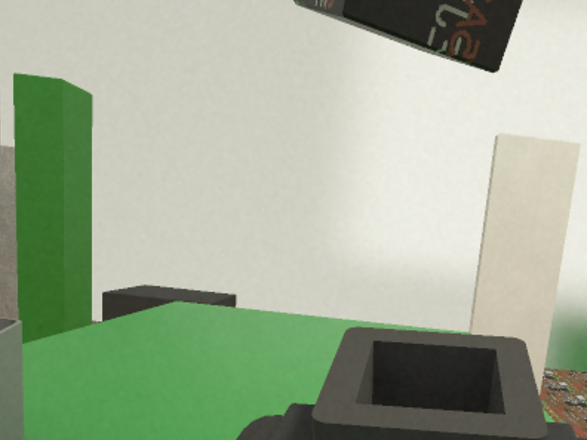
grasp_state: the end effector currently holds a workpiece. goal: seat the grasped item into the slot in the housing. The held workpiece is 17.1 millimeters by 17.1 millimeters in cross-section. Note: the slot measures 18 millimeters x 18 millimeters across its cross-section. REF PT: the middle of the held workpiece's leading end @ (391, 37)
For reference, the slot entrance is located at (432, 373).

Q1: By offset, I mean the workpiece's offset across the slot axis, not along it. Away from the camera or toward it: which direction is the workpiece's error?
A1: Away from the camera.

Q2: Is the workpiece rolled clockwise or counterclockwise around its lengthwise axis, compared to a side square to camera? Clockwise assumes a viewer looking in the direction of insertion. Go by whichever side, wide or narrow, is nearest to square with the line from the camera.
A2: Counterclockwise

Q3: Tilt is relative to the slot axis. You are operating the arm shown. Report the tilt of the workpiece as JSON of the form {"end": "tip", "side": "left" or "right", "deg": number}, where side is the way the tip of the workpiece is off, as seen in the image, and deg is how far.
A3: {"end": "tip", "side": "left", "deg": 15}

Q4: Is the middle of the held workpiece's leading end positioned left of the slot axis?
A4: Yes

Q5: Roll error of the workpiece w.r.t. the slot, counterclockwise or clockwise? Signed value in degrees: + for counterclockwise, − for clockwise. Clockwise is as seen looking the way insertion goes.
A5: 29

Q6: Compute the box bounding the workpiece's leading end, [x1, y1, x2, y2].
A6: [292, 3, 497, 74]

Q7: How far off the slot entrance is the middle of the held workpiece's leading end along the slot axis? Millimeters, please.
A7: 38.7 mm

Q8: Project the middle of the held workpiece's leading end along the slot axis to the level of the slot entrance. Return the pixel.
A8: (382, 363)

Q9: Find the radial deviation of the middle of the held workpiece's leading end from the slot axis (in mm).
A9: 7.0 mm
